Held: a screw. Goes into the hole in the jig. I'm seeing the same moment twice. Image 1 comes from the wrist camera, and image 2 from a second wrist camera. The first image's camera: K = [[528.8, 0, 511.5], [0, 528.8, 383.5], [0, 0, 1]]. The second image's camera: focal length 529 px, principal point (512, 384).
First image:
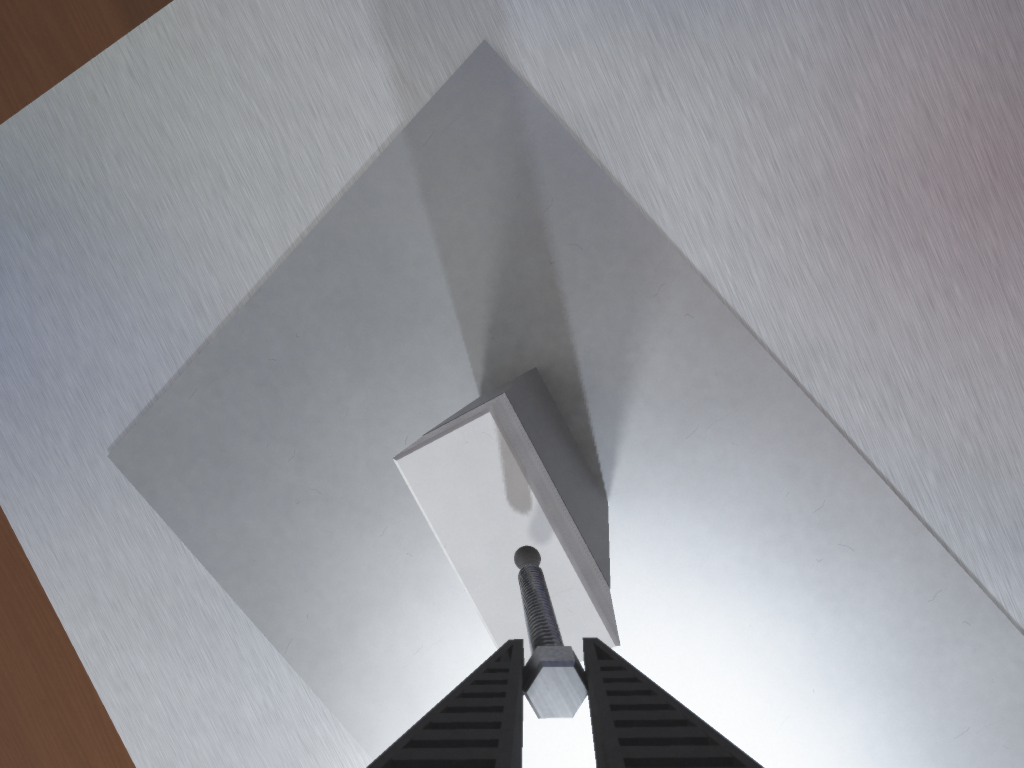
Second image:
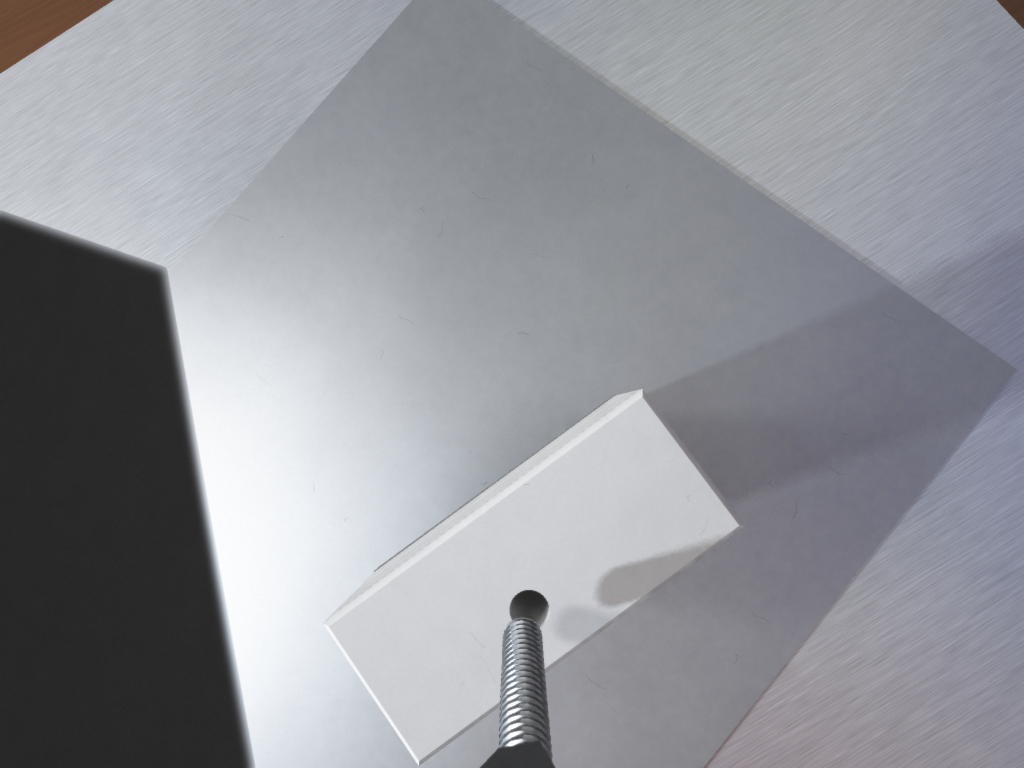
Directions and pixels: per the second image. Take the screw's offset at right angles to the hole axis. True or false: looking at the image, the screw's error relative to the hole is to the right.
False

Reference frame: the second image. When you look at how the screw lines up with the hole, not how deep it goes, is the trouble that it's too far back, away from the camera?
Yes

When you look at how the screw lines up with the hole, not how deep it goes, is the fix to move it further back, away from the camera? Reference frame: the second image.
No

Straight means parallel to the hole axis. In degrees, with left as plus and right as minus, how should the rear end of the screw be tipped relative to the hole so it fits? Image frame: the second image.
+1.9°

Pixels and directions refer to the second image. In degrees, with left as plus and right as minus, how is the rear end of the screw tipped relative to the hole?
-1.9°

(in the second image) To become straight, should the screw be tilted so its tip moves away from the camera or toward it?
It should be tilted so its tip moves away from the camera.

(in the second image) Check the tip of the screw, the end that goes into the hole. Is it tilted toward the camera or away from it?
Toward the camera
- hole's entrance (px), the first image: (527, 558)
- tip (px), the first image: (530, 575)
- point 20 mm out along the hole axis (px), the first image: (522, 588)
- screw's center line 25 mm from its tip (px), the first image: (540, 619)
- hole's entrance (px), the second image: (529, 610)
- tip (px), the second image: (522, 635)
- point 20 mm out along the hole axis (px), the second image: (528, 651)
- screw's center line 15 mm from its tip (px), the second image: (523, 684)
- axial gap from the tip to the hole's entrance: 8.7 mm
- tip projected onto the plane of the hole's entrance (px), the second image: (523, 618)
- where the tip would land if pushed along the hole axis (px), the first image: (532, 563)

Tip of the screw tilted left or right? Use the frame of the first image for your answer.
Left

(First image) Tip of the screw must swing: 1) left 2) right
2

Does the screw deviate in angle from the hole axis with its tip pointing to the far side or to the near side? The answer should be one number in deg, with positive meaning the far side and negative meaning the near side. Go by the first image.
1.6

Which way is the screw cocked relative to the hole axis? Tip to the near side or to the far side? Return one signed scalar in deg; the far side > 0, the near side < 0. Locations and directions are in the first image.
1.6

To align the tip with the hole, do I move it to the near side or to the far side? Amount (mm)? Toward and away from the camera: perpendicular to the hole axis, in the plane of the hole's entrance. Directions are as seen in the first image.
1.4 mm to the near side

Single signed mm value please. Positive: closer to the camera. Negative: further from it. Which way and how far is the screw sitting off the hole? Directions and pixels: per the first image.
-1.4
